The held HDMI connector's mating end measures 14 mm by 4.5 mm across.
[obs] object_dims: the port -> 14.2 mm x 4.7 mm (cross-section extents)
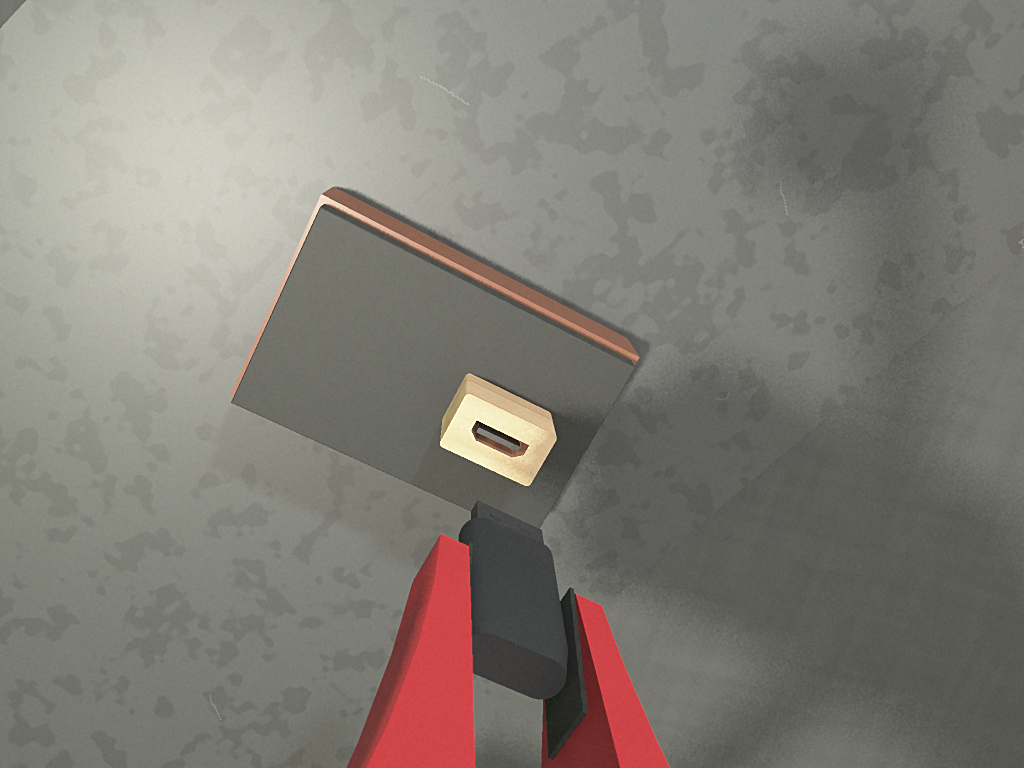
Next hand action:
It's lined up and straight, so slide it straight in.
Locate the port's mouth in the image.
(498, 441)
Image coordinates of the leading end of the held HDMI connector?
(504, 523)
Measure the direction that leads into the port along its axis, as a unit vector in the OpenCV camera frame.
[-0.04, -0.32, 0.95]
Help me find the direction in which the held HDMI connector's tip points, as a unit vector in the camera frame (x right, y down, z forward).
[-0.04, -0.31, 0.95]
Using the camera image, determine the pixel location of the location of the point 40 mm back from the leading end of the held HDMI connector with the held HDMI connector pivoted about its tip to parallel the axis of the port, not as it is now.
(513, 652)
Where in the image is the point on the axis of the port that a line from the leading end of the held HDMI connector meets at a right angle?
(504, 523)
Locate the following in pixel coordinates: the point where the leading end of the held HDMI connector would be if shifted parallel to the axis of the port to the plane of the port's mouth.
(498, 440)
